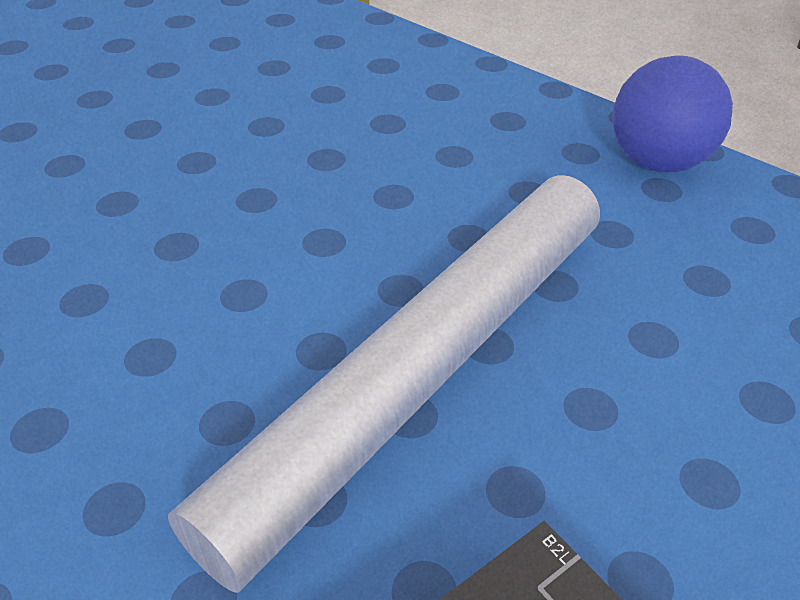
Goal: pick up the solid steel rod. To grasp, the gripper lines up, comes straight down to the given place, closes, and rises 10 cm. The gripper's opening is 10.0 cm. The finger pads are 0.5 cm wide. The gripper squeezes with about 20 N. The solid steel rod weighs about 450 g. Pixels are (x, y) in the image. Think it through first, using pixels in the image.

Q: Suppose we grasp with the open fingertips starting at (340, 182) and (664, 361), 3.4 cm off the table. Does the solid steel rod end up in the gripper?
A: Way in: clear.
Between the pads: nothing. They close 1.2 cm short of it.
Answer: No
